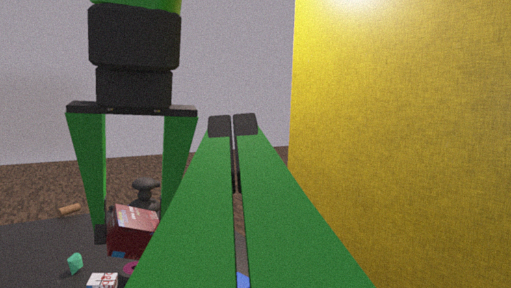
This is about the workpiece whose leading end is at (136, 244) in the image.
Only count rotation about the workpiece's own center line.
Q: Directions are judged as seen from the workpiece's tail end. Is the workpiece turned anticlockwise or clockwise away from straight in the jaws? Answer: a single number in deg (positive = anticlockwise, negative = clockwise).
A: 19

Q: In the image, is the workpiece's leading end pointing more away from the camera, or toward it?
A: Toward

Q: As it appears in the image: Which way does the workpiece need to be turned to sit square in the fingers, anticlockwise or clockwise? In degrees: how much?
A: Anticlockwise, 19°

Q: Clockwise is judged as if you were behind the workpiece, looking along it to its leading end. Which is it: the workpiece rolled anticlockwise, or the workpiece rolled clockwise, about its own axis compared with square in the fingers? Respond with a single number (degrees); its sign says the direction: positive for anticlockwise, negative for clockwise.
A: 19
